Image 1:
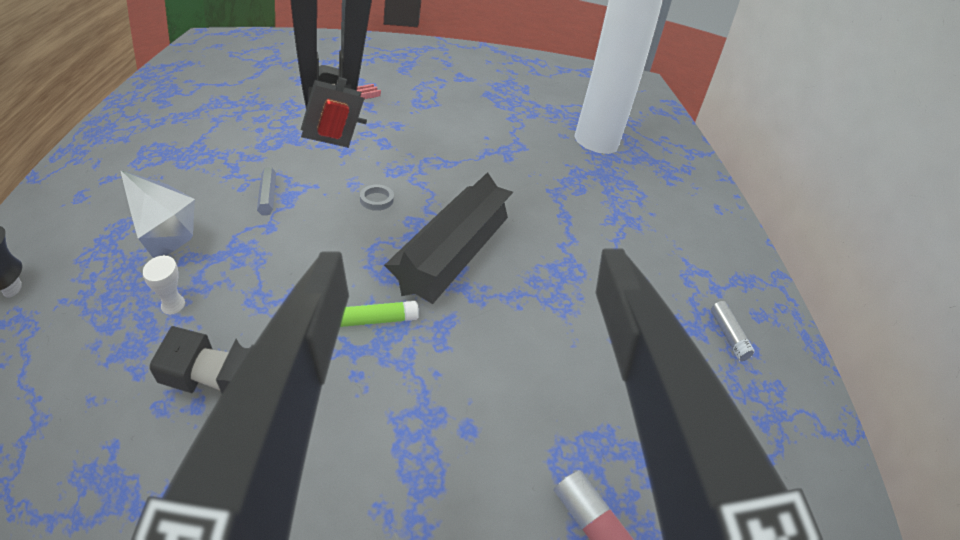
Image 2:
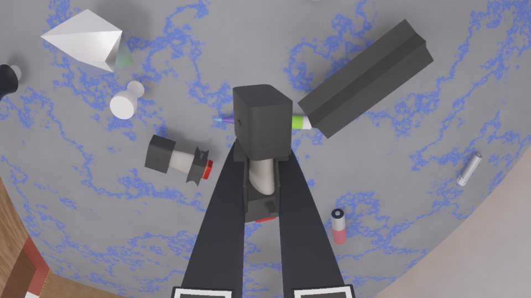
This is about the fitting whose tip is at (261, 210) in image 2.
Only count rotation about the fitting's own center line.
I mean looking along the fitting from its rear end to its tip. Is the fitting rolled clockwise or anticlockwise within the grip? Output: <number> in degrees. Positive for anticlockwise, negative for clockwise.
18

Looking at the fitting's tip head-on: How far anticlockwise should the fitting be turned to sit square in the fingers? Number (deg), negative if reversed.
18

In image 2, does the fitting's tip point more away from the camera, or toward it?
away

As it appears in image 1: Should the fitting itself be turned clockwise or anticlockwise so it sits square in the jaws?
anticlockwise

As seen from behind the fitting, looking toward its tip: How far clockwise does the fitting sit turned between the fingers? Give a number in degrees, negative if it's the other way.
-18

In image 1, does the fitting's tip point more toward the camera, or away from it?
toward
